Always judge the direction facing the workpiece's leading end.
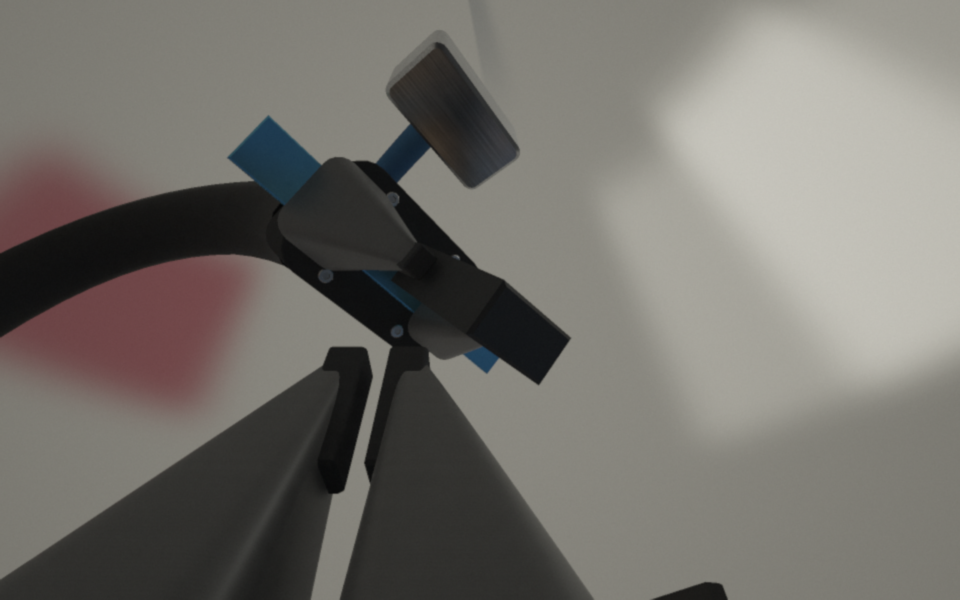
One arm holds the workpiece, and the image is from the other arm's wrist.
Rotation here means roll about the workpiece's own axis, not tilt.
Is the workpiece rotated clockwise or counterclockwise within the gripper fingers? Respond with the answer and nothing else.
Counterclockwise
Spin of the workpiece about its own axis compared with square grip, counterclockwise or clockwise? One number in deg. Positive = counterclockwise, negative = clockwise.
5.2
